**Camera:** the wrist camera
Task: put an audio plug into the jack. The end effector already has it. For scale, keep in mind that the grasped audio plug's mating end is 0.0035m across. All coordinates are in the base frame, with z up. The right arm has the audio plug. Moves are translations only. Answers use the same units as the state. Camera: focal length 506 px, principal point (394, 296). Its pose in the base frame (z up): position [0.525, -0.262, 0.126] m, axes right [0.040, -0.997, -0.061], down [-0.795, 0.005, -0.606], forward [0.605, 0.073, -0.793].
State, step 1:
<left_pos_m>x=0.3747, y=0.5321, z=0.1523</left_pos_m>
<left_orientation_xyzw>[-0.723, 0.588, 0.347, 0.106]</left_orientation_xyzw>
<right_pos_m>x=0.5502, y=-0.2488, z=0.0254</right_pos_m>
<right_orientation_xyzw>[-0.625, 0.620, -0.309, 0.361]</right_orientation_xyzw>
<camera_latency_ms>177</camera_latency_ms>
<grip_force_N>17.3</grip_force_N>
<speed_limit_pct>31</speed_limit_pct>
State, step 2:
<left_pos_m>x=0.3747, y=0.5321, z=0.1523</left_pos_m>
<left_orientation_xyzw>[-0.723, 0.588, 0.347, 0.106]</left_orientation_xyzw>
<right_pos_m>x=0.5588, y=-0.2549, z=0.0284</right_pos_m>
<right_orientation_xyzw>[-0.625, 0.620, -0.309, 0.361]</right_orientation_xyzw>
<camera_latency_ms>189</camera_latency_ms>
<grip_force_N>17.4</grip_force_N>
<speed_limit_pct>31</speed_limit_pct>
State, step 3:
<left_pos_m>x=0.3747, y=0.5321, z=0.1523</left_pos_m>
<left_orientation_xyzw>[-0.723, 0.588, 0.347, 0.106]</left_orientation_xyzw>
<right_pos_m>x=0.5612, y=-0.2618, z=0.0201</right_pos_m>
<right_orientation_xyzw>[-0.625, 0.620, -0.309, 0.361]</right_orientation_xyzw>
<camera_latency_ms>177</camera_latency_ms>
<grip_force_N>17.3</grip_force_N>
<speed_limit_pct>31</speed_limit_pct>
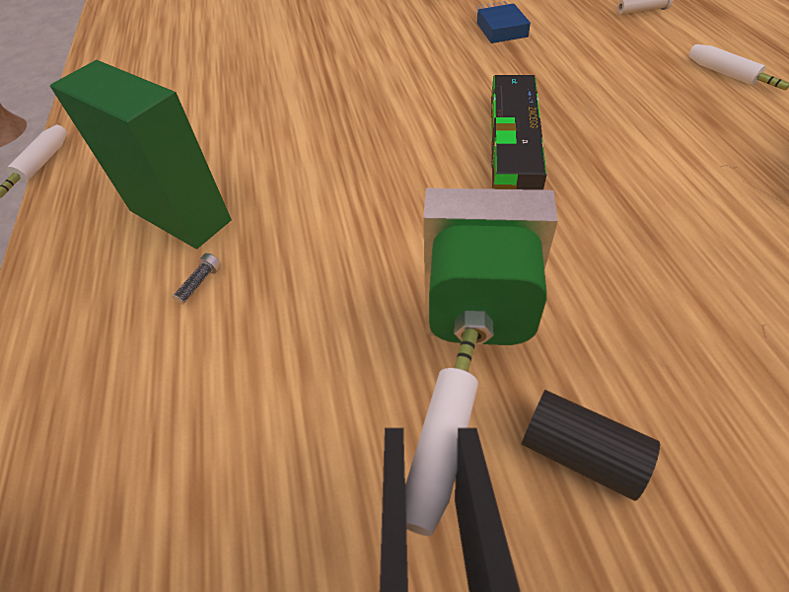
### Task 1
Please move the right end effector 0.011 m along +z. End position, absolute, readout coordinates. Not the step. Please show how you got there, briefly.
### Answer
Now at x=0.5612, y=-0.2618, z=0.0201
Move by x=0.0000, y=0.0000, z=0.0110
x: 0.5612 + 0.0000 = 0.5612
y: -0.2618 + 0.0000 = -0.2618
z: 0.0201 + 0.0110 = 0.0311
Answer: x=0.5612, y=-0.2618, z=0.0311
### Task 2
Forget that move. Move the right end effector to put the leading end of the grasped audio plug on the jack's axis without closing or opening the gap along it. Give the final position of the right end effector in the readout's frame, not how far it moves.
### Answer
x=0.5612, y=-0.2625, z=0.0174
